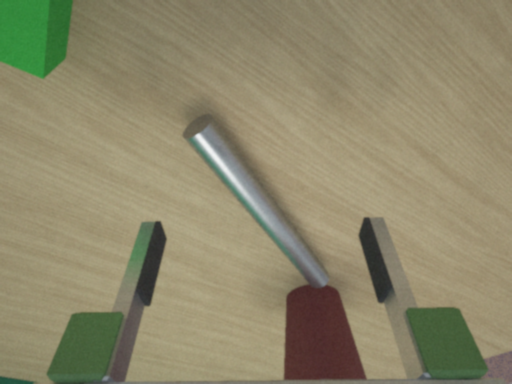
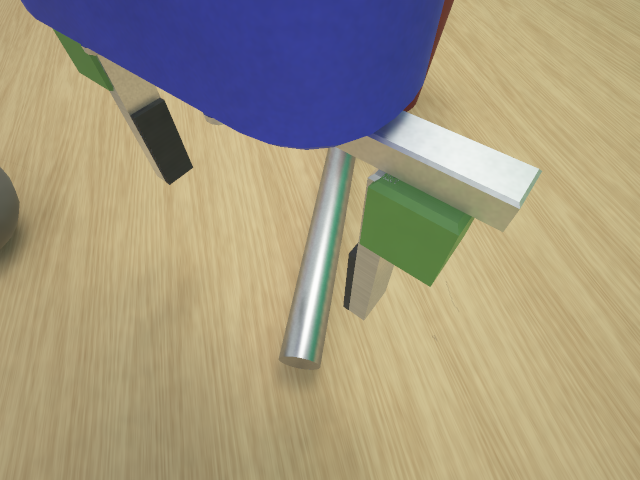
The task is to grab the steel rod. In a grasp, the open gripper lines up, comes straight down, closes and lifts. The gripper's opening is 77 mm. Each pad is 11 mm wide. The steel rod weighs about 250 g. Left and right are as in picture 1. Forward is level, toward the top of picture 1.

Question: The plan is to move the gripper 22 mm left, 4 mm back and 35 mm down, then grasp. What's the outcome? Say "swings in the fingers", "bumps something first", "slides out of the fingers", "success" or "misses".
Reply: misses

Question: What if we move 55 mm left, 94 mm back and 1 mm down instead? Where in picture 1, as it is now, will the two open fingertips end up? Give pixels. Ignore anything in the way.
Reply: [104, 328] and [232, 326]

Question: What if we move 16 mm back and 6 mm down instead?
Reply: [174, 242] and [349, 239]
